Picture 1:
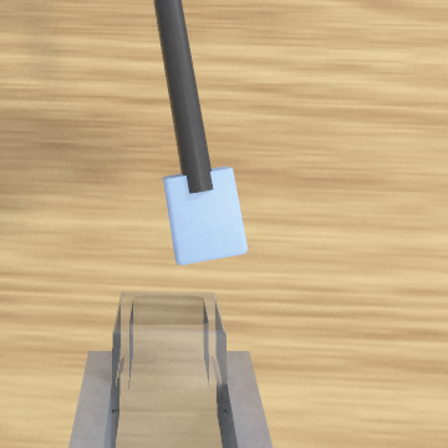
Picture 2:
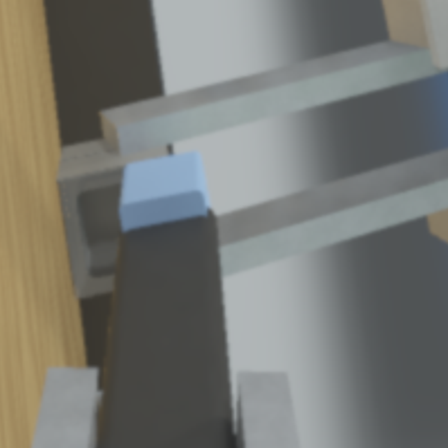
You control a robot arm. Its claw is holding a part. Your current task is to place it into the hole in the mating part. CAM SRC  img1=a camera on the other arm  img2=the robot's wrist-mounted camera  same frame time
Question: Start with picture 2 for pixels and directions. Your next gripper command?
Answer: Swing the part's back end 5 degrees to the right and 9 degrees nearer to the camera, pivoting on its tip. Move the part 8.3 mm to the left and 7.7 mm further from the camera. Then slide it straight in.
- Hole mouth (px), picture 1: (168,309)
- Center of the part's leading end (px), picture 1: (209,253)
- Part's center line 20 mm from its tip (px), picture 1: (190,140)
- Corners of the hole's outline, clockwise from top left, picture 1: (133,295), (203,295), (209,325), (129,325)
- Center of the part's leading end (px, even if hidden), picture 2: (168,193)
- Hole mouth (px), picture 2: (122,227)
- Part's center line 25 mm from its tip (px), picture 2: (167,280)
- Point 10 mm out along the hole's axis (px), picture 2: (123,247)
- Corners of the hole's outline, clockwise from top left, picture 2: (74,193), (156,175), (170,261), (87,280)
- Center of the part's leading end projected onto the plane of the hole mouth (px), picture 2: (164,172)
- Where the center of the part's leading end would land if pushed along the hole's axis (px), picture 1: (210,328)
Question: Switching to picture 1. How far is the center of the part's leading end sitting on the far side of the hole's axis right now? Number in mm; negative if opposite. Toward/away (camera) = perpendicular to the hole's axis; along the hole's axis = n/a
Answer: -8.3
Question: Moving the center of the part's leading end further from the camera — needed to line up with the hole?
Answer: Yes
